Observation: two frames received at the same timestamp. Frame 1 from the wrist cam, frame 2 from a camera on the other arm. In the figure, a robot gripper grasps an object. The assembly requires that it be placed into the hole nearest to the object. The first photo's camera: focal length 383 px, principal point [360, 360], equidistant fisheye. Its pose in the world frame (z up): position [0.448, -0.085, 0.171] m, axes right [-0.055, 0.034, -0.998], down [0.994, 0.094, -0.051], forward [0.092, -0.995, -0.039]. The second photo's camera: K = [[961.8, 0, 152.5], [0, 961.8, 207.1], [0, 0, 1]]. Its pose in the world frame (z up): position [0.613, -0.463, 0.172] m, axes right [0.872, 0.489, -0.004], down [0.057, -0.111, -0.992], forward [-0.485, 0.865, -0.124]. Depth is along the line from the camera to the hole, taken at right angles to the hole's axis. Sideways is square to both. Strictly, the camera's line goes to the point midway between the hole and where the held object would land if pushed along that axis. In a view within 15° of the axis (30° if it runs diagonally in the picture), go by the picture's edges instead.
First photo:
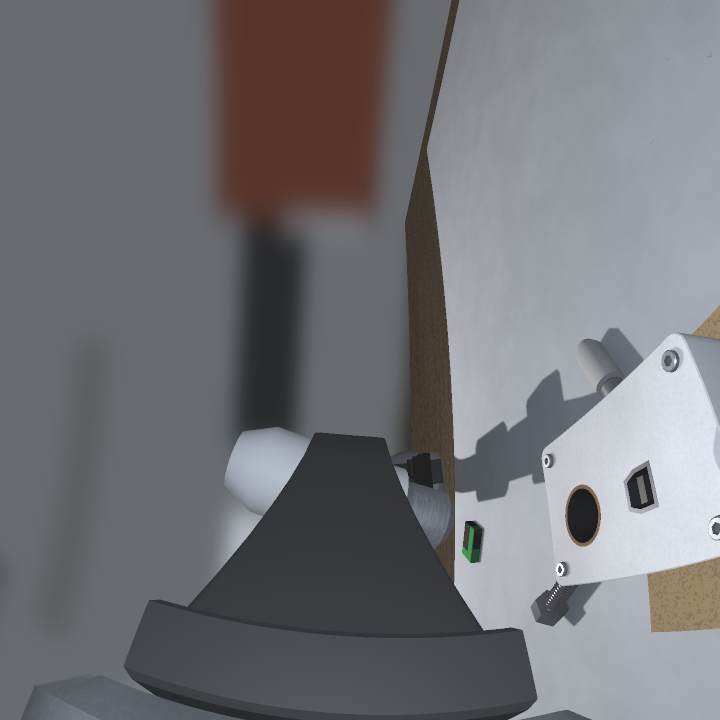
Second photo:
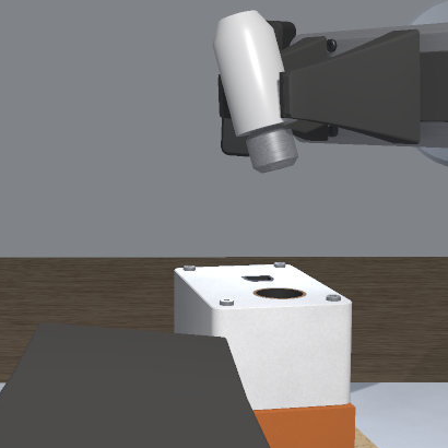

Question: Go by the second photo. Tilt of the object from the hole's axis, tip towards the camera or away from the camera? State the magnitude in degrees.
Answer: Towards, 6°
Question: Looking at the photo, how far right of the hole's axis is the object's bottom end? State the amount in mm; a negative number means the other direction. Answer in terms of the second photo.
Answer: -1.2
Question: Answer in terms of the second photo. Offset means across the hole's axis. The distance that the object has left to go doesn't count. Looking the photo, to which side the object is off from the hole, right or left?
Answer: Left
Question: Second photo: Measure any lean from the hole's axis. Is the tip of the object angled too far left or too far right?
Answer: Too far right
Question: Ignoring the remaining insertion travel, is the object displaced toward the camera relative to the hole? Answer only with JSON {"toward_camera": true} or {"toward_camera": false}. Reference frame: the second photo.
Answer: {"toward_camera": false}
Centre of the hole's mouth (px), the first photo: [581, 515]
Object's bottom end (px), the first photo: [444, 523]
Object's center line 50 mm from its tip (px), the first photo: [243, 461]
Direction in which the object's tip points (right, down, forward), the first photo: [0.94, 0.33, 0.06]
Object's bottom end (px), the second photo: [277, 169]
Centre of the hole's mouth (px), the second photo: [279, 293]
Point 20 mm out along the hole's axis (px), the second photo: [280, 234]
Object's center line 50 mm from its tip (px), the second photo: [239, 23]
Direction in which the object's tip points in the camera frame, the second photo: [0.25, 0.97, -0.02]
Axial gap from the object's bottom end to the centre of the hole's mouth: 41.5 mm
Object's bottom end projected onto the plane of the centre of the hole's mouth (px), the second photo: [276, 292]
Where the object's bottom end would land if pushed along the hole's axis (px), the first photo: [584, 511]
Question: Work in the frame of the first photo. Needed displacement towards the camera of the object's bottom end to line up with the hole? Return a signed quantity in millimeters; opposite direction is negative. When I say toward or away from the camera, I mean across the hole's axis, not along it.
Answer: -1.2
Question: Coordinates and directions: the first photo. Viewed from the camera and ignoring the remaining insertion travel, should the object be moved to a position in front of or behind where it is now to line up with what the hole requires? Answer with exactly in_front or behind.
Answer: behind
